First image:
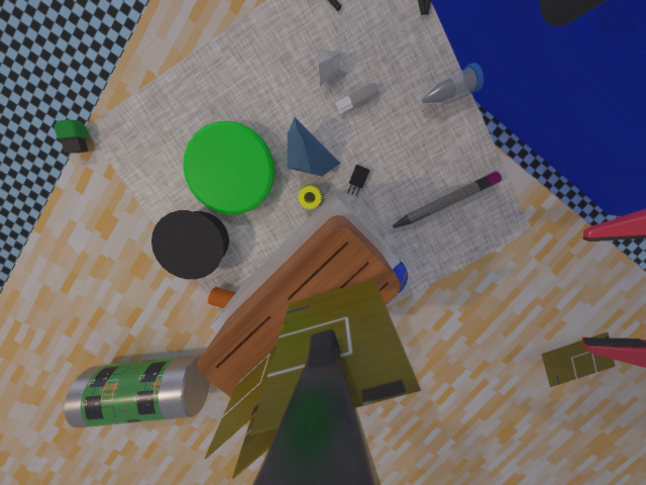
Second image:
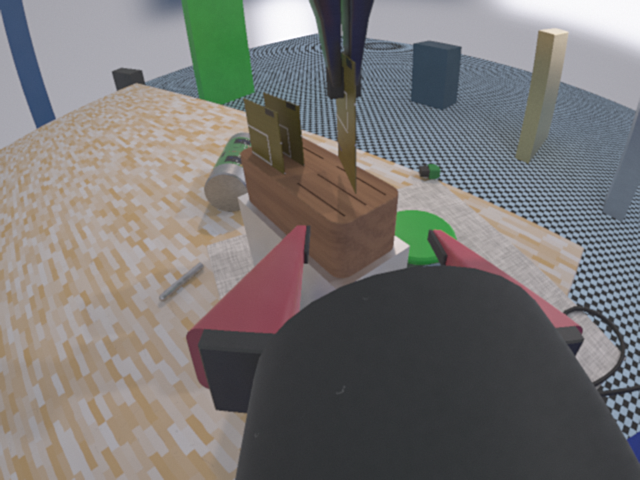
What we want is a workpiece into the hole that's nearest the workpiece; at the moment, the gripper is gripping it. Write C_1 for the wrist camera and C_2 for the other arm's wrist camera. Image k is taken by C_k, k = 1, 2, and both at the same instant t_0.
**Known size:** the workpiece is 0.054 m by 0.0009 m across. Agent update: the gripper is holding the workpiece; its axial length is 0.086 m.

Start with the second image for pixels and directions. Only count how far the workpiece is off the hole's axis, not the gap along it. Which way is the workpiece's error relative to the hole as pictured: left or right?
Right
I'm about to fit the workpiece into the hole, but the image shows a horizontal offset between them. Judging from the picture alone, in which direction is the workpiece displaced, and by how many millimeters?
Right, 4.8 mm.
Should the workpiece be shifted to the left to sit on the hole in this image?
Yes
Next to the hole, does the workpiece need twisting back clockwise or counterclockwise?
counterclockwise
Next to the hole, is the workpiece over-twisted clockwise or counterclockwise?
clockwise
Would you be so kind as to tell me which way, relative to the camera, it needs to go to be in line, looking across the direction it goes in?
Toward the camera
